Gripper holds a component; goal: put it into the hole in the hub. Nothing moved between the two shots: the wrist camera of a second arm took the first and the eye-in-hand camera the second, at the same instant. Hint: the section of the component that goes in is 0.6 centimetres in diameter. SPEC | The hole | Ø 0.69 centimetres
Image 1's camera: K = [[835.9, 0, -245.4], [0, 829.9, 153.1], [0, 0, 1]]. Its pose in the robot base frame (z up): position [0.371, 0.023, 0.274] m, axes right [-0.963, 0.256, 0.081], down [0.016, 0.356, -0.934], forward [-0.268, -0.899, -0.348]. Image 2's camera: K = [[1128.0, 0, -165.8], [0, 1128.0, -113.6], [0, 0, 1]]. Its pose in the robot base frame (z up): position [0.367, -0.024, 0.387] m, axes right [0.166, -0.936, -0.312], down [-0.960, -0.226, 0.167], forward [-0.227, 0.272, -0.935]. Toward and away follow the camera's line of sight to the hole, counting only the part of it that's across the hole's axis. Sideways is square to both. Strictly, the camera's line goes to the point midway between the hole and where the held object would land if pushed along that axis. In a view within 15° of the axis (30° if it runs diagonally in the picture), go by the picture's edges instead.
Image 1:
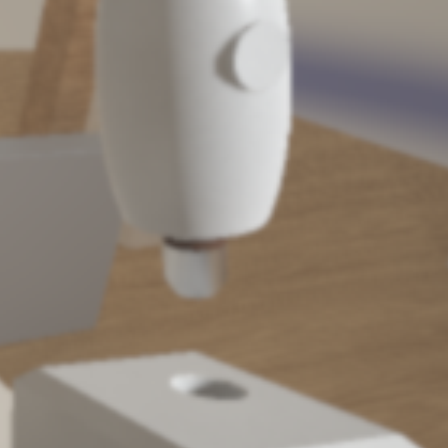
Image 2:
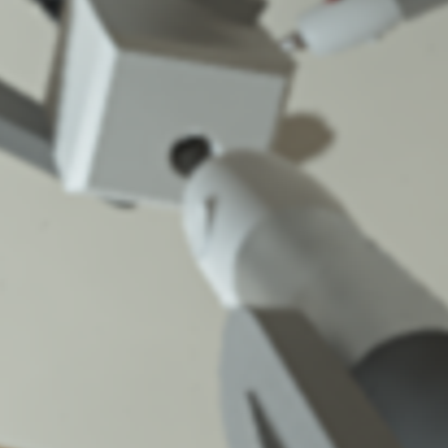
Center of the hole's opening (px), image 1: (208, 387)
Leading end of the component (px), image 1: (195, 289)
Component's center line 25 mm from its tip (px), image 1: (187, 62)
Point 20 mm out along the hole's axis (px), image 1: (219, 204)
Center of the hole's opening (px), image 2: (193, 156)
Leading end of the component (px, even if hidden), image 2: (224, 184)
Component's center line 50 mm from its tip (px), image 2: (347, 325)
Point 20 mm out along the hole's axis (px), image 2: (235, 227)
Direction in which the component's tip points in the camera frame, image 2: [0.12, 0.00, 0.99]
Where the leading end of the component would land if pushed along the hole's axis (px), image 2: (203, 149)
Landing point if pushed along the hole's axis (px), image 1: (190, 384)
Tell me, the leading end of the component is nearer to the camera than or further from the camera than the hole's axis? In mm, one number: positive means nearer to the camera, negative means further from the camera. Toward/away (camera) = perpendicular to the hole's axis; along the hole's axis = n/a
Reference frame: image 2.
0.3
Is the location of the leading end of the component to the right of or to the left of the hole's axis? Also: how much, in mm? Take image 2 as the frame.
Right, 1.7 mm
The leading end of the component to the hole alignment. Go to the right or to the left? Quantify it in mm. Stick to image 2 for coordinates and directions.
Left, 1.7 mm
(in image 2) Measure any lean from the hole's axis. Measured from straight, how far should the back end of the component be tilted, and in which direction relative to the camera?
13.2°, away from the camera
